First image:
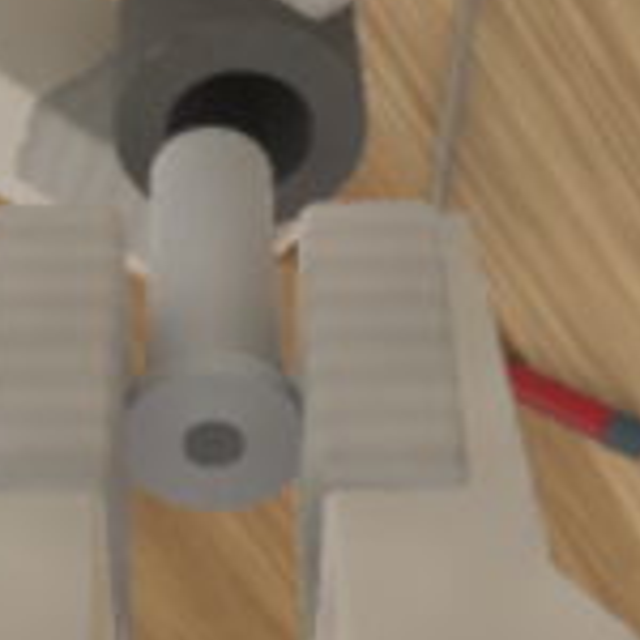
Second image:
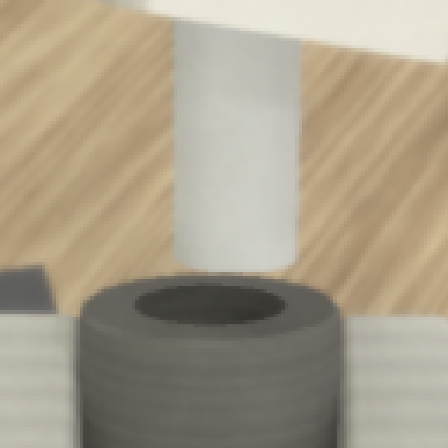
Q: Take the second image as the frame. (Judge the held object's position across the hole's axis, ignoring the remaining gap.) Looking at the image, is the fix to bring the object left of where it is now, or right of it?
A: The fix is to bring it left.

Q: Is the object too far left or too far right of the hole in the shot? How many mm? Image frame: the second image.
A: Right, 1.7 mm

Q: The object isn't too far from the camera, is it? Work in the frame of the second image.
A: No, it isn't.

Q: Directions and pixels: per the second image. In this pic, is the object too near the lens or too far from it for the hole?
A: Too near
